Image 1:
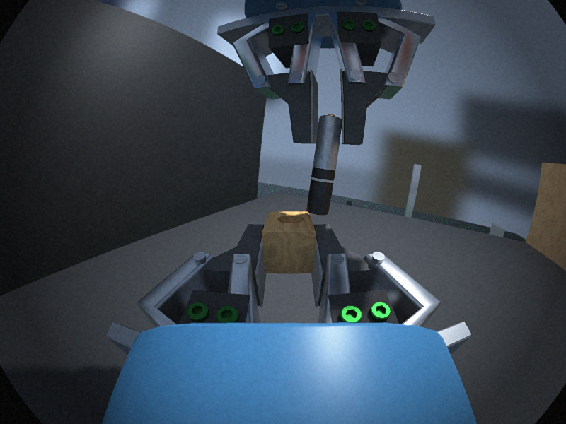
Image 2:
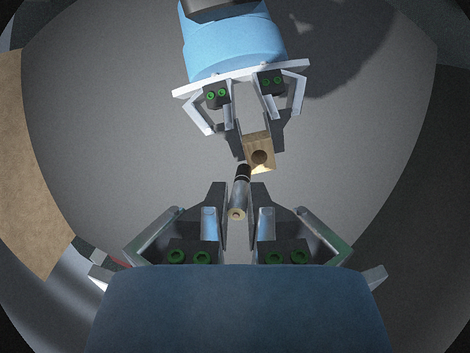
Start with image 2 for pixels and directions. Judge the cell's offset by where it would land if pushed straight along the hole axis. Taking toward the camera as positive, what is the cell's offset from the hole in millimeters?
-7 mm
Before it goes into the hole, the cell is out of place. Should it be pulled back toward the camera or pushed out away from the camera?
Pulled back
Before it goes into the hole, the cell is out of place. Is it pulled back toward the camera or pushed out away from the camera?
Pushed out
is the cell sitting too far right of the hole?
no
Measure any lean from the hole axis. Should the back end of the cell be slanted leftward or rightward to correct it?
It should be slanted rightward.
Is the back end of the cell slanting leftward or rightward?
It slants leftward.
